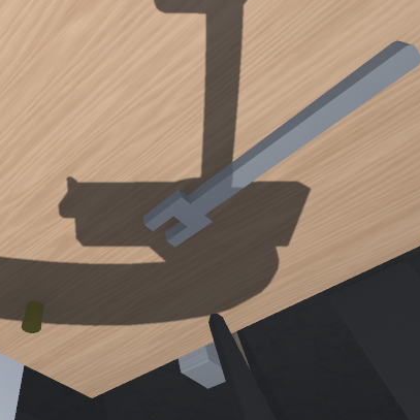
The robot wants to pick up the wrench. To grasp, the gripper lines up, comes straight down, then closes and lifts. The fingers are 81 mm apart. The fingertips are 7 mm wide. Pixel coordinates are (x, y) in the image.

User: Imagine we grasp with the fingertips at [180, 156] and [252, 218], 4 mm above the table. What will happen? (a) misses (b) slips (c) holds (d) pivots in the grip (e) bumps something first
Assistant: c
